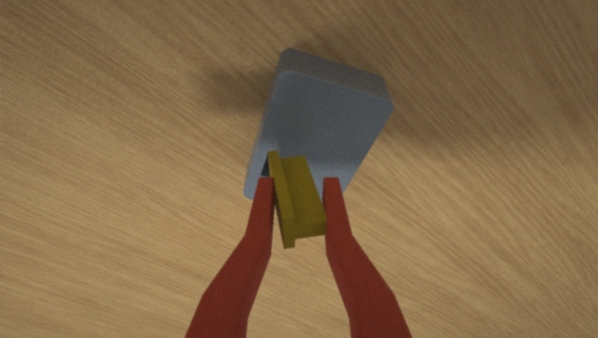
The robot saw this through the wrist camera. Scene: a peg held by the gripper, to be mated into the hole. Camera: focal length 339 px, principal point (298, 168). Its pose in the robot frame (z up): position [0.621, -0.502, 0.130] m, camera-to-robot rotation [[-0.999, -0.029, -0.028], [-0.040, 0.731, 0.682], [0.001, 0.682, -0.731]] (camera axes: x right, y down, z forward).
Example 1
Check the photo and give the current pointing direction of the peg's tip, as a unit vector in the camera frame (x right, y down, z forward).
[-0.19, -0.57, 0.80]

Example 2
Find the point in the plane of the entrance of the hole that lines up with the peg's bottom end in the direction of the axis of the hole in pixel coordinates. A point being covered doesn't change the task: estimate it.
(287, 148)

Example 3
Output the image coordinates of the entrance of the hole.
(280, 167)

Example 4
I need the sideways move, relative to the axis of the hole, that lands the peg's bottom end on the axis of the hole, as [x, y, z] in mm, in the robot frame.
[2.8, 11.5, 0.0]

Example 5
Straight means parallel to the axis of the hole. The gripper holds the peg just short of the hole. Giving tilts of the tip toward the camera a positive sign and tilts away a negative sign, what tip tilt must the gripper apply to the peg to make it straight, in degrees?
+8°

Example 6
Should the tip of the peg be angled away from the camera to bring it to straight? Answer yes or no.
no

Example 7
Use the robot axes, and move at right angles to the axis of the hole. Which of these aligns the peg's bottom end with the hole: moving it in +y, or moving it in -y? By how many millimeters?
11.5 mm +y

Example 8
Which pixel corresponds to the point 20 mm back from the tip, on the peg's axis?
(295, 195)

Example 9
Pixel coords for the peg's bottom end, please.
(286, 163)

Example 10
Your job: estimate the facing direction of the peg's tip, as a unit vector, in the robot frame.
[0.18, 0.13, -0.97]

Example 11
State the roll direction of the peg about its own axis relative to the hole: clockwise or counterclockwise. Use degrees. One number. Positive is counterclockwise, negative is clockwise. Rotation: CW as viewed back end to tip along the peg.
18

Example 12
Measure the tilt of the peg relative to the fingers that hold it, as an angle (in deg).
12

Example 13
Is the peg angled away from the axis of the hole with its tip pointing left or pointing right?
left

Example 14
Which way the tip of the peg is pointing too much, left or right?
It points too much to the left.

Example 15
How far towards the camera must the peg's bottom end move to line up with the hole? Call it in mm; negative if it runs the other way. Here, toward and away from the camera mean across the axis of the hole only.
-11.6

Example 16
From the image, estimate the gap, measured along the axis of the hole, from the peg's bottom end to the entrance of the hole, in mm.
9.8

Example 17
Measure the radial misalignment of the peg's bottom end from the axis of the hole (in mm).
11.9
